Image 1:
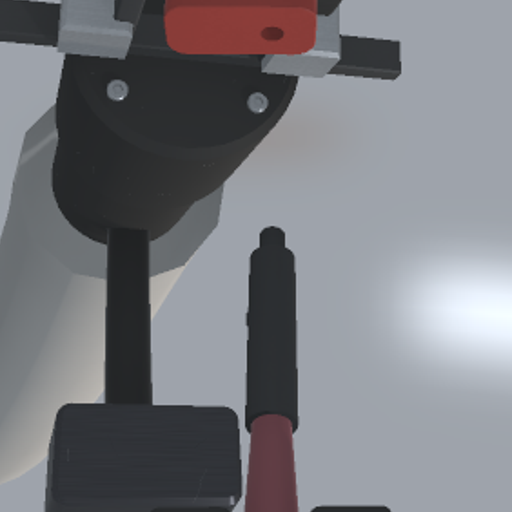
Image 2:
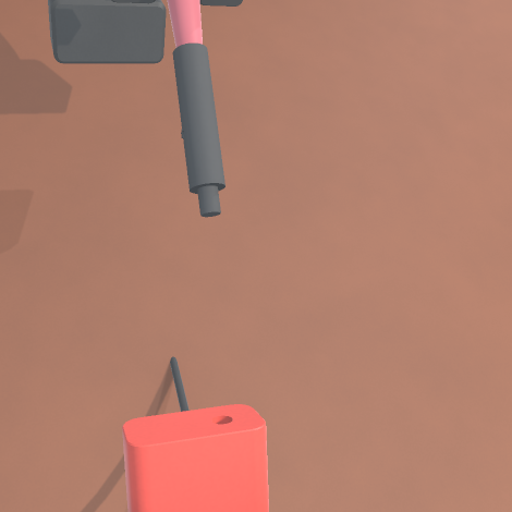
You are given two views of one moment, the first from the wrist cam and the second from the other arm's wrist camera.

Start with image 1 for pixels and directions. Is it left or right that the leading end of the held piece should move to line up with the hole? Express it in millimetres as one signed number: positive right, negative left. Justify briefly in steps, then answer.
Leading end at (272, 234), hole at (272, 33)
Gap along the axis ≈ 40.4 mm
Pushed straight in, it lands at (272, 30)
Its miss has a component of 0.1 px right
Scale that way ≈ 5.56 px/mm
Offset = 0.1 / 5.56 = 0.0 mm
Final answer: 0.0
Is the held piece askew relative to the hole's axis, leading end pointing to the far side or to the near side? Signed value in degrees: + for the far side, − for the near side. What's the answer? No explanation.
16
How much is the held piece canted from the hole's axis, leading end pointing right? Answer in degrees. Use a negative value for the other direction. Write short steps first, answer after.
Leading end at (272, 234)
30 mm back along its center line: (271, 403)
If it were straight, that would be at (272, 429)
The difference has a component of 0.9 px left
At about 7.33 px/mm, that's 0.9 / 7.33 = 0.1 mm
Its back end leans asin(0.1 / 30) = 0° that way
Final answer: 0
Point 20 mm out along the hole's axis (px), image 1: (272, 127)
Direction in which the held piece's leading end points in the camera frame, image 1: [-0.01, -0.64, 0.77]
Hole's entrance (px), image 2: (222, 419)
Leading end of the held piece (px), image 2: (210, 214)
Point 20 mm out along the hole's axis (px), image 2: (217, 320)
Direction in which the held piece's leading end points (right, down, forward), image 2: [0.12, 0.98, -0.15]
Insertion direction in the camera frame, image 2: [0.05, 0.99, 0.13]
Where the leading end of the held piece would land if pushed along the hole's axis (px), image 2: (220, 417)
